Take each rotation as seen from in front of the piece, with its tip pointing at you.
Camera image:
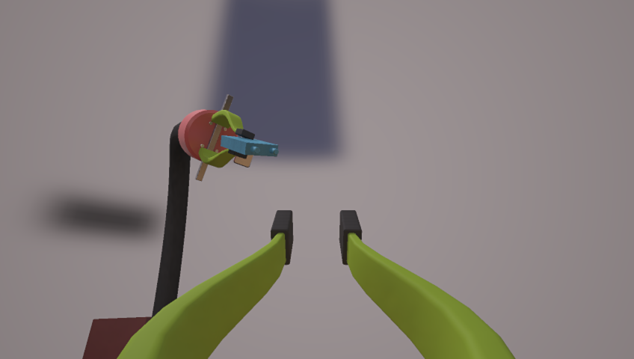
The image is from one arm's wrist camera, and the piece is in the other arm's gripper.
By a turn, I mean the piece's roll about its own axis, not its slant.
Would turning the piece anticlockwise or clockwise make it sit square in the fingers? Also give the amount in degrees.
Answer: Clockwise, 17°

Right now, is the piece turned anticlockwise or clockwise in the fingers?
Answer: Anticlockwise
